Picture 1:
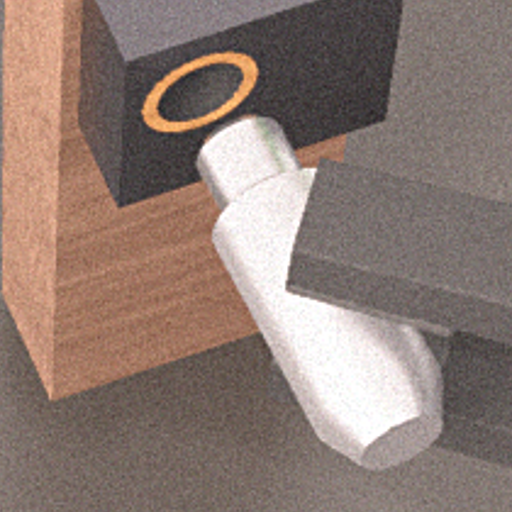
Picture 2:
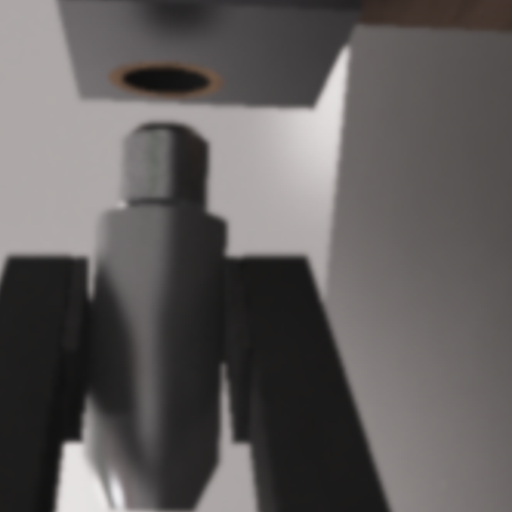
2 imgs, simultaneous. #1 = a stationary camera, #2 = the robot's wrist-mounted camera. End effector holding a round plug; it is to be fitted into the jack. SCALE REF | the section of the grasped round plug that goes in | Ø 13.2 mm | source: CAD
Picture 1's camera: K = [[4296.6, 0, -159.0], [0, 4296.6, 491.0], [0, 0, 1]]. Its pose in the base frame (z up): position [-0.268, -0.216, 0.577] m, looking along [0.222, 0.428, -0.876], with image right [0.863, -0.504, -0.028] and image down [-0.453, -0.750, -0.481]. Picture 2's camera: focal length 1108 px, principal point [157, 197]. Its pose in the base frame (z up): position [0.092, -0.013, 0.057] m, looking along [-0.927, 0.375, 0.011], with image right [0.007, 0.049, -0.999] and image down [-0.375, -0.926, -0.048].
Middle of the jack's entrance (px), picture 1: [200, 92]
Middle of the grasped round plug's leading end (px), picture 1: [232, 136]
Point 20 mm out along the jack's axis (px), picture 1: [254, 201]
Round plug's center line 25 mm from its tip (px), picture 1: [307, 272]
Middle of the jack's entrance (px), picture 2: [166, 80]
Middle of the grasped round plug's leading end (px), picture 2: [166, 131]
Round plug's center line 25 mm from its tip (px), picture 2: [158, 295]
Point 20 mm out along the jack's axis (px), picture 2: [159, 208]
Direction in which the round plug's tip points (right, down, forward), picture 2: [0.05, -0.97, 0.25]
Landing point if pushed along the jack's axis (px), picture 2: [169, 77]
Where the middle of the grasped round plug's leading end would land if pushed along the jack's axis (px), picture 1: [209, 91]

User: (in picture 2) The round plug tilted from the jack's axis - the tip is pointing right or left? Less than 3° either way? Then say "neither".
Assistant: neither

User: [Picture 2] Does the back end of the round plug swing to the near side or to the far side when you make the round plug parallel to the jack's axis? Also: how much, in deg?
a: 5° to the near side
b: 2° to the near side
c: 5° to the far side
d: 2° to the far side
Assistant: d

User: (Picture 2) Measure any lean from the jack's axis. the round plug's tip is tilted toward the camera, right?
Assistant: no

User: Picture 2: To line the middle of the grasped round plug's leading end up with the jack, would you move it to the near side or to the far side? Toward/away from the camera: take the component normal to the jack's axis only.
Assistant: Far side
